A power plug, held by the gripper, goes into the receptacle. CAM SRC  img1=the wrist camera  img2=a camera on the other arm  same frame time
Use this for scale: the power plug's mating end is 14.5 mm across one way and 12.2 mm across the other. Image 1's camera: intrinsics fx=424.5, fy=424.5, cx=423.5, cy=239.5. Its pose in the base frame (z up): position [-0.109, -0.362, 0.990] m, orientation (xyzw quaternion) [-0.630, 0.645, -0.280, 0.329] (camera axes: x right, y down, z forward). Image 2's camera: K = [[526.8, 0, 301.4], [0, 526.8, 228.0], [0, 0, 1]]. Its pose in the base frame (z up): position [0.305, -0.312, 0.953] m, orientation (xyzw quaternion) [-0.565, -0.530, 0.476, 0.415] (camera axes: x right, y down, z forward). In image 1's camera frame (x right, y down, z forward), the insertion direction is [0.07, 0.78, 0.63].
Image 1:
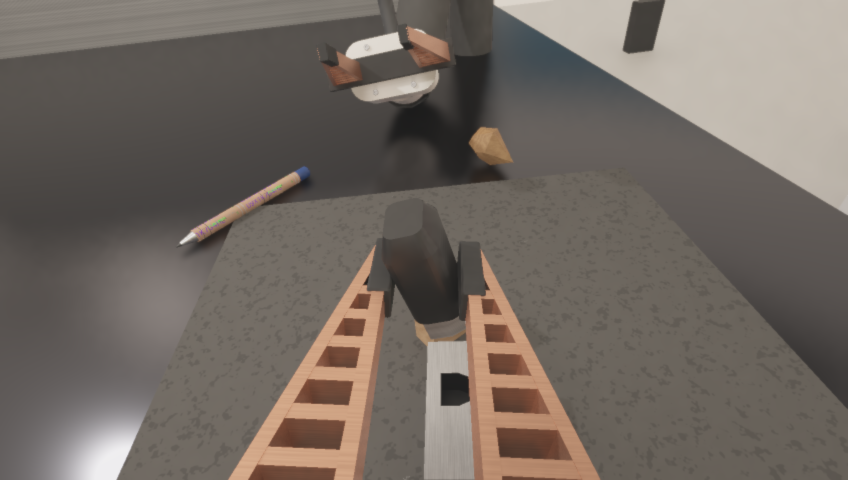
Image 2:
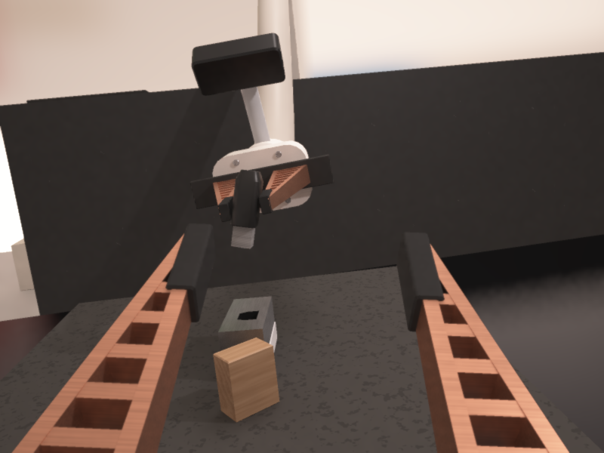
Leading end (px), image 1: (448, 318)
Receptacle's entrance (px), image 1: (455, 388)
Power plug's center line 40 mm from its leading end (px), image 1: (411, 236)
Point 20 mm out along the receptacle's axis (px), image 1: (454, 359)
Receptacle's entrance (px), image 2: (248, 315)
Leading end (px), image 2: (242, 246)
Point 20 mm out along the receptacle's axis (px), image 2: (244, 285)
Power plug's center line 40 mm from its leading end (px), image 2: (249, 182)
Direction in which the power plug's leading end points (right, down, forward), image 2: [-0.13, 0.99, 0.11]
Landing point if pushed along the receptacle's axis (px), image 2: (250, 314)
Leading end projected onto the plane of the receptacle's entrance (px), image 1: (452, 392)
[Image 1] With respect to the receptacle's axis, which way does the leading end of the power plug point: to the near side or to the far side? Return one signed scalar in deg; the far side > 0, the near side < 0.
6
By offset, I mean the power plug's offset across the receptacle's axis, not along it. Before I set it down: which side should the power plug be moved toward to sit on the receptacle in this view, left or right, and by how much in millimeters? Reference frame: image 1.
Right, 1 millimeter
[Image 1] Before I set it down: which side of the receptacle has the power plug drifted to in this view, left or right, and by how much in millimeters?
Left, 1 millimeter
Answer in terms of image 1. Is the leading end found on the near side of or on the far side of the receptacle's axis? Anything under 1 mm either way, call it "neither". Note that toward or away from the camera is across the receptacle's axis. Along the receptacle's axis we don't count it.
Near side
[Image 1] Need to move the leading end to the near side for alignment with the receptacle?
No
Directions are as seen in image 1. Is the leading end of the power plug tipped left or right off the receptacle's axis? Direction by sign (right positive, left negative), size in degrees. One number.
13
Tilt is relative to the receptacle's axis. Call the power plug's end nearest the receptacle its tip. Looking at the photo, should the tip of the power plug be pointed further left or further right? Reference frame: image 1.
It should be pointed further left.
